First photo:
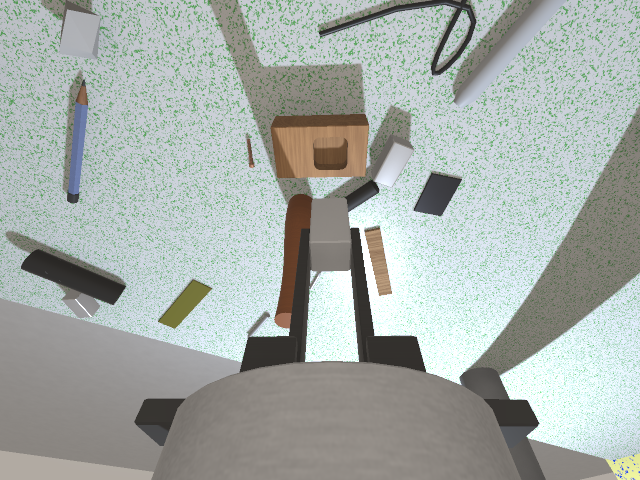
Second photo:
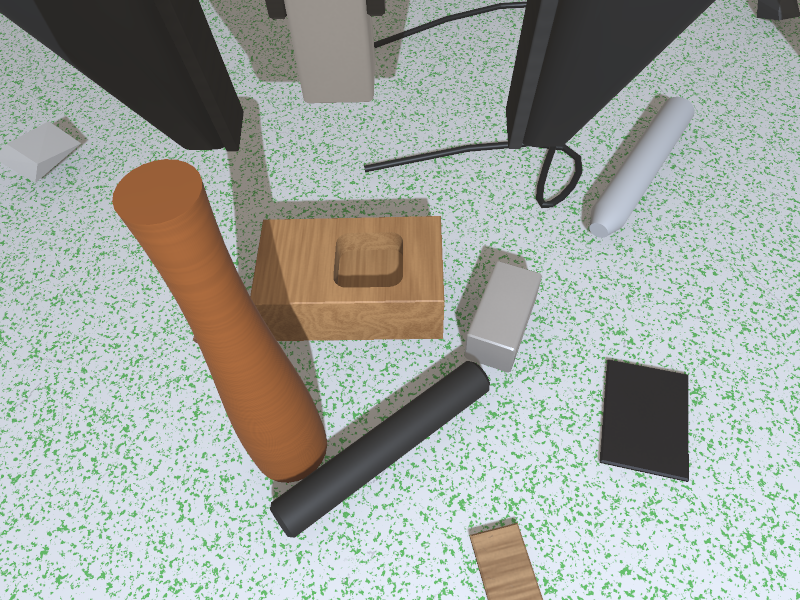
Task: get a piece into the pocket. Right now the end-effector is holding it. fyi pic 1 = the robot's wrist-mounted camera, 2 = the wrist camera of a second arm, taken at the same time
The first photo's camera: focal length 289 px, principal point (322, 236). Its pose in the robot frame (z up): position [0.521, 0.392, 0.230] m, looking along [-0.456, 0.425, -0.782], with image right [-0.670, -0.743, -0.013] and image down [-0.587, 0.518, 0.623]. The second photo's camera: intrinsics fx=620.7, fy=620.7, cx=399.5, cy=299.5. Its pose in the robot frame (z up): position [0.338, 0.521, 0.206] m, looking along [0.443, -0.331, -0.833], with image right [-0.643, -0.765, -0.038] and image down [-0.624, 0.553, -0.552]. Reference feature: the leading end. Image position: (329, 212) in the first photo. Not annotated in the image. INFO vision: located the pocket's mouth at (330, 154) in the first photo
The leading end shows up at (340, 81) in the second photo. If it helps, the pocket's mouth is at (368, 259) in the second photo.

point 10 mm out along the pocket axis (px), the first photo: (330, 159)
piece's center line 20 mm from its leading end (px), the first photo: (330, 235)
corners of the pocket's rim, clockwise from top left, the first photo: (312, 137), (348, 136), (347, 169), (314, 170)
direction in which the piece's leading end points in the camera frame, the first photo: [0.01, -0.62, 0.78]
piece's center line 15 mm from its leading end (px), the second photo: (333, 29)
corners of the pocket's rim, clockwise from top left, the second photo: (336, 233), (403, 231), (403, 286), (332, 287)
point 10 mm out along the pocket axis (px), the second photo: (366, 241)
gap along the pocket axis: 76.6 mm
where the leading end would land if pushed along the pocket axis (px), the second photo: (365, 259)
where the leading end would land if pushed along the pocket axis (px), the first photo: (328, 154)
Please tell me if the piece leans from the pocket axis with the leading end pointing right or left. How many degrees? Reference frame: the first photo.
0.4° left
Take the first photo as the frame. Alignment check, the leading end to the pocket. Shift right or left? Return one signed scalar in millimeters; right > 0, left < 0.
1.3
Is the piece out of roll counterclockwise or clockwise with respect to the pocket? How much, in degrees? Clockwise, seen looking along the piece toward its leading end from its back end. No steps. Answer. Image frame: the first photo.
0.0°
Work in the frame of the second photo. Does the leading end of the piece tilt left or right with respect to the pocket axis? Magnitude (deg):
0.4° left
